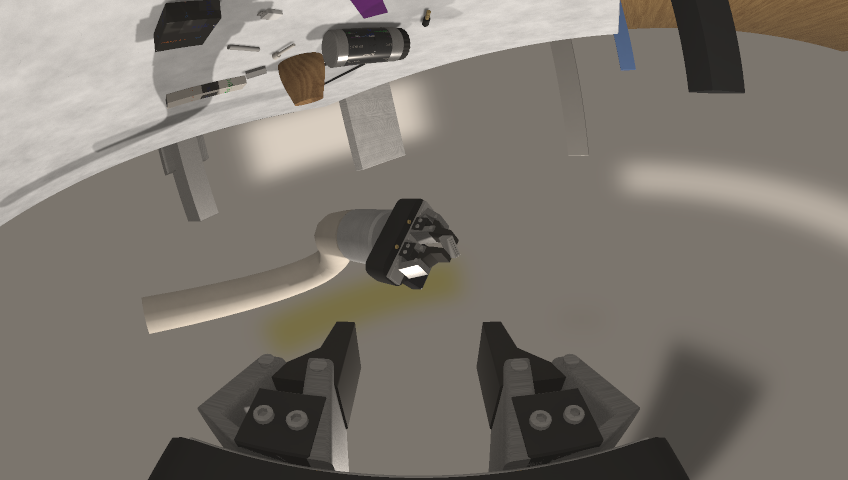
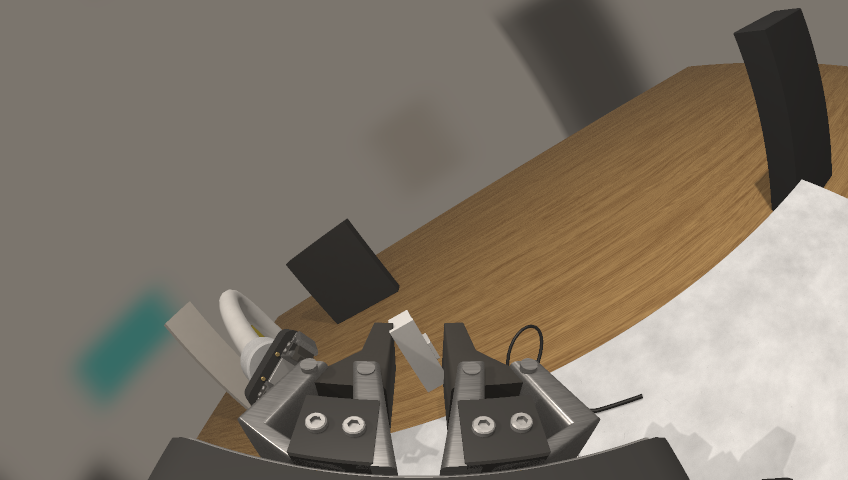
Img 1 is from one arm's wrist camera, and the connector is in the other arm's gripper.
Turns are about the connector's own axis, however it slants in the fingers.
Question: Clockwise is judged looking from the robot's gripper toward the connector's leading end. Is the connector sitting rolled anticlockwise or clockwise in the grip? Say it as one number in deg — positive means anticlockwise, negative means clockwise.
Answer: 29
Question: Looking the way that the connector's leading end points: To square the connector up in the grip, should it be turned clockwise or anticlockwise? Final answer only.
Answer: Clockwise
